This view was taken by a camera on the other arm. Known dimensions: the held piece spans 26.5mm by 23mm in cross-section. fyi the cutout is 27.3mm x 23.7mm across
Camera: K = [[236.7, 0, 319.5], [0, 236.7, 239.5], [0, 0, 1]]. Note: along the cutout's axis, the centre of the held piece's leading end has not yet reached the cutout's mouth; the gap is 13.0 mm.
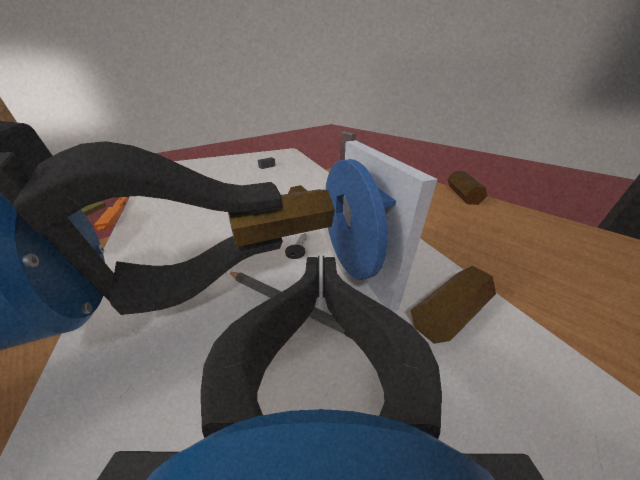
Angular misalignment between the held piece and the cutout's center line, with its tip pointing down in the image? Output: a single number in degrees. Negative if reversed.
-1
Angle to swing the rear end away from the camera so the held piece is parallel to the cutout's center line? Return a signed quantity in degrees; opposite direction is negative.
5
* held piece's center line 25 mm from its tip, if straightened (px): [287, 214]
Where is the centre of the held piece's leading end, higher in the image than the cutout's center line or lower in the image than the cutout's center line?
higher
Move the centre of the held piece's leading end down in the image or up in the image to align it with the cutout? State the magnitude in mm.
down, 5.1 mm
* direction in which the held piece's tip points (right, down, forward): [0.91, -0.21, 0.36]
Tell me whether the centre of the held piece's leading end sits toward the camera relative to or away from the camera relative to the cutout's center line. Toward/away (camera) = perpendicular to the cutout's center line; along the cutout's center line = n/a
toward
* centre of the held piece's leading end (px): [325, 207]
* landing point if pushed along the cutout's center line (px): [343, 204]
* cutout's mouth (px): [343, 212]
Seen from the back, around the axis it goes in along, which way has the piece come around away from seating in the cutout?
Clockwise
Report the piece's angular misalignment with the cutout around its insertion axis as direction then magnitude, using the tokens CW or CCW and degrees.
CW 11
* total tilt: 5 degrees
